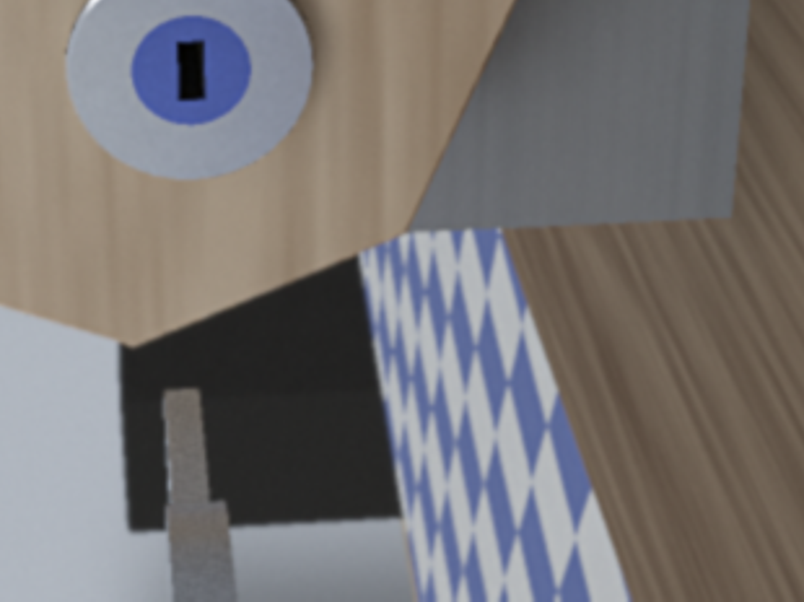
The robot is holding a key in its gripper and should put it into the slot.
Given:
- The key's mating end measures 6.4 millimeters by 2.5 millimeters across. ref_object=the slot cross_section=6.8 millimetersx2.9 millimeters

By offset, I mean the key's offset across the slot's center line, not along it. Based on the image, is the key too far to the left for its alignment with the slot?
Yes
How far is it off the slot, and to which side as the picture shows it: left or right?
4 mm to the left
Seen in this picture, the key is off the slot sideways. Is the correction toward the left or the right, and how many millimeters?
Toward the right, 4 mm
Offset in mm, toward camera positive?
-6 mm
